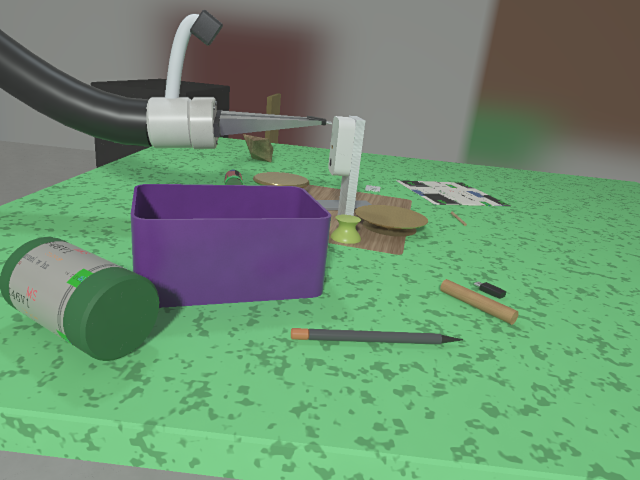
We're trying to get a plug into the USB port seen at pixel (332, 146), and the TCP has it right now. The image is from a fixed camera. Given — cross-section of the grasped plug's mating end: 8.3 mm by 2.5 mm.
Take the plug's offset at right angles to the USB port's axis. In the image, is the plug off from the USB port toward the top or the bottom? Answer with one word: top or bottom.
top
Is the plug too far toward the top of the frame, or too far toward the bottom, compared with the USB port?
Too far toward the top
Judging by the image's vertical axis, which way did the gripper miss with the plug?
Up
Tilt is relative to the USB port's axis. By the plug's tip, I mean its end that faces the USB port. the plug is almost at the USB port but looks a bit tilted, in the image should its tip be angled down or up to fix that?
its tip should be angled up.
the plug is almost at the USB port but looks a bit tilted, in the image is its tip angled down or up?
its tip is angled down.
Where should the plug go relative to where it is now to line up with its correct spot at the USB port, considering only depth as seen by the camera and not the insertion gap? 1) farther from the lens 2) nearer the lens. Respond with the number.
1
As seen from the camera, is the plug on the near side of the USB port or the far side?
near
